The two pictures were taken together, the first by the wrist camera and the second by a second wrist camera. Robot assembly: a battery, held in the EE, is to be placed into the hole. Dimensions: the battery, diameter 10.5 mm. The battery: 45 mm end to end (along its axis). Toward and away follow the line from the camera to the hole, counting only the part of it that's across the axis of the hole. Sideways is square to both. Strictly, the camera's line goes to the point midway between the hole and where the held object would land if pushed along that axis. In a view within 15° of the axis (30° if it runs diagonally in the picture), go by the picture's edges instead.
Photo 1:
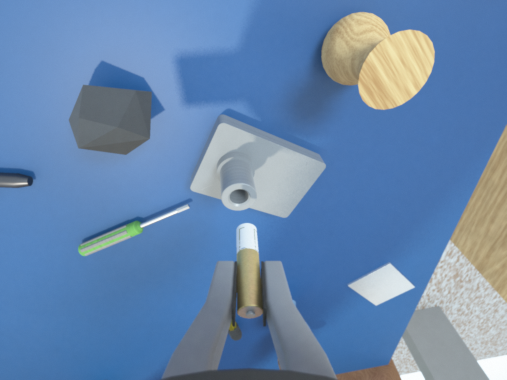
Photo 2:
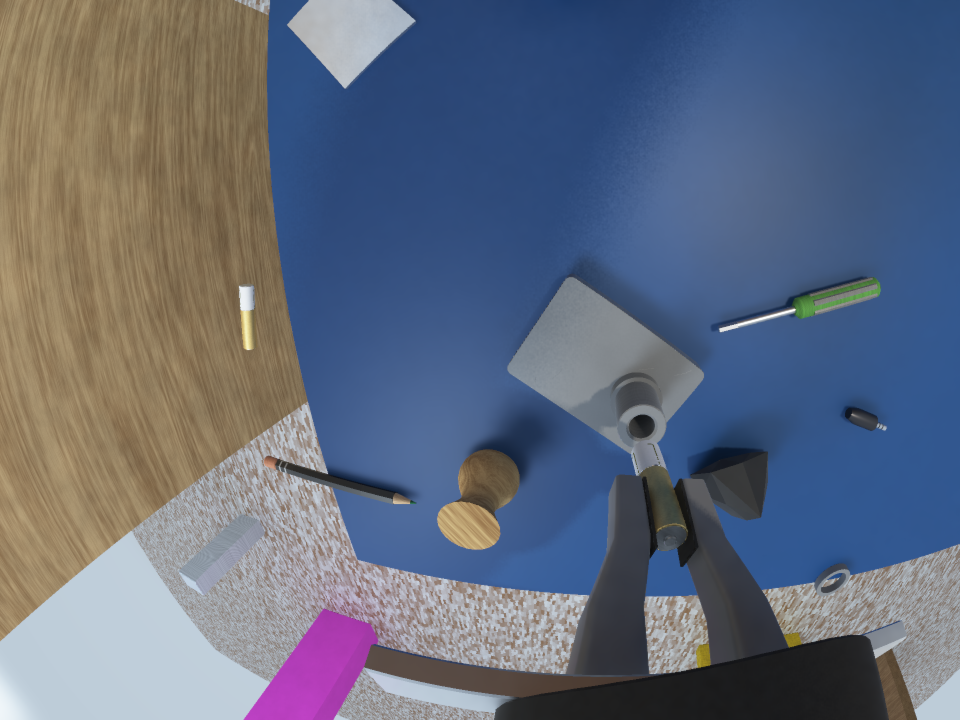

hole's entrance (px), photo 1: (239, 197)
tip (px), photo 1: (246, 229)
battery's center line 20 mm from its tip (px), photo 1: (247, 261)
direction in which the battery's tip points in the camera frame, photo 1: [-0.04, -0.62, 0.78]
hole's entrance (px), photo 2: (642, 427)
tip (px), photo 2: (645, 451)
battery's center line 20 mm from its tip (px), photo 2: (655, 485)
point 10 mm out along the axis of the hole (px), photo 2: (644, 440)
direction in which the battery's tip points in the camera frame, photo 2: [0.19, -0.34, 0.92]
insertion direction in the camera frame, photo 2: [0.26, -0.32, 0.91]
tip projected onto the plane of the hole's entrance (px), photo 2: (639, 422)
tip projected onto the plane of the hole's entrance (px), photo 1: (242, 200)
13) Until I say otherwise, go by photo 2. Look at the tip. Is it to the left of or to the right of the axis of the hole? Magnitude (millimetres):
0.6 mm left
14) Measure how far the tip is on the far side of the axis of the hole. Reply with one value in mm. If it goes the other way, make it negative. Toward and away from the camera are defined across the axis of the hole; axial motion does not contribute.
-2.8
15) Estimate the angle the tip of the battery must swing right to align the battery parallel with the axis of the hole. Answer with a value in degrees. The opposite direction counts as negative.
3.8
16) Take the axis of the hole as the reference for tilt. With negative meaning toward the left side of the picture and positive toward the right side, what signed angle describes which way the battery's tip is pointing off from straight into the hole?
-3.8°
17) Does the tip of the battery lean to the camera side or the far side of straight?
It leans to the camera side, by 1.9°.
